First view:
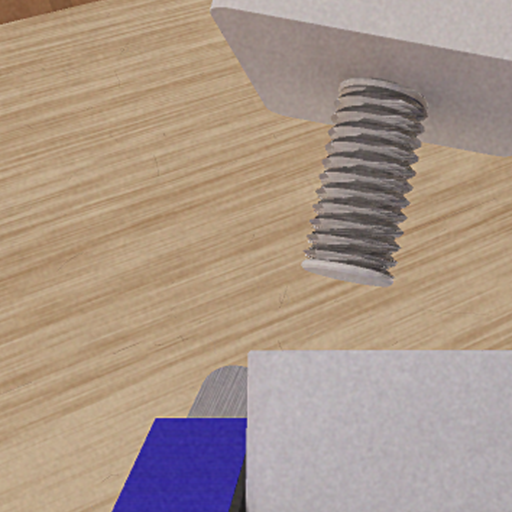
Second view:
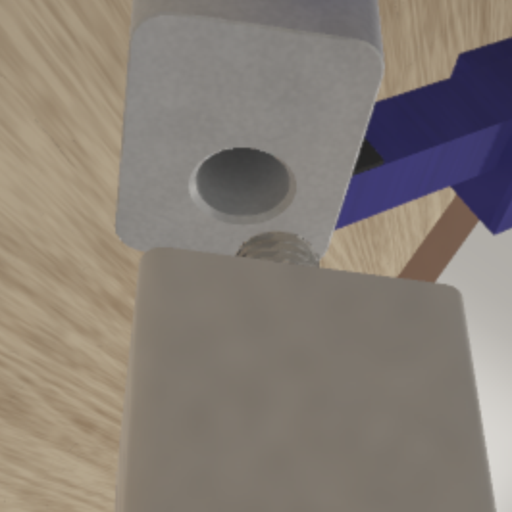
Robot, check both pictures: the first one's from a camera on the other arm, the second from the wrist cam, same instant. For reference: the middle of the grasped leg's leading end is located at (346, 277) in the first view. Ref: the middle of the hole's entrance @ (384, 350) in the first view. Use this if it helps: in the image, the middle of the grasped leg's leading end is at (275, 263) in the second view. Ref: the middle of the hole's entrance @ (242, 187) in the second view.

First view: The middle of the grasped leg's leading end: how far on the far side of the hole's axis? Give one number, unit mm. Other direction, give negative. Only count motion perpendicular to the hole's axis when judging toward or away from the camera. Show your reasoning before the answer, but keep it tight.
The first view: tip at (346, 277), hole at (384, 350)
The second view: tip at (275, 263), hole at (242, 187)
Let g be the gap along the axis, d the offset away from the first view's camera, and s the offset to the right in the first view
s ≈ -4.0 mm
In the first view it looks 7.5 mm out along the axis: 1.0 g = 7.5
In the second view it looks 3.7 mm across the axis (right is positive): -1.0 d + 0.08 s = 3.7
Solving: g = 7.5 mm, d = -4.0 mm
Answer: -4.0

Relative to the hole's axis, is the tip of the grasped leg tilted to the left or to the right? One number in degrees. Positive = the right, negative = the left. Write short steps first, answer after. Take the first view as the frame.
Tip at (346, 277)
20 mm back along its center line: (384, 92)
If it were straight, that would be at (347, 86)
The difference has a component of 36.7 px to the right
At about 9.55 px/mm, that's 36.7 / 9.55 = 3.8 mm
Its rear end leans asin(3.8 / 20) = 11° that way, so its tip points to the left
Answer: -11
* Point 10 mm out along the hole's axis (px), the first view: (384, 258)
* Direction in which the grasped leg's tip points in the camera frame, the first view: [-0.19, 0.98, -0.10]
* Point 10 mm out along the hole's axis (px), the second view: (243, 254)
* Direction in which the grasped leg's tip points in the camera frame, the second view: [-0.04, -0.73, 0.68]
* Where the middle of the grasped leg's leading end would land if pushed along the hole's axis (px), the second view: (274, 214)
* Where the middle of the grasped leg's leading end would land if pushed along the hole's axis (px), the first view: (346, 350)

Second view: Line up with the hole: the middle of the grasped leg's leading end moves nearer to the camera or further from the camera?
Nearer

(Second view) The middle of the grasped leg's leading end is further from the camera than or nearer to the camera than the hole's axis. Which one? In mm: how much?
4.4 mm further
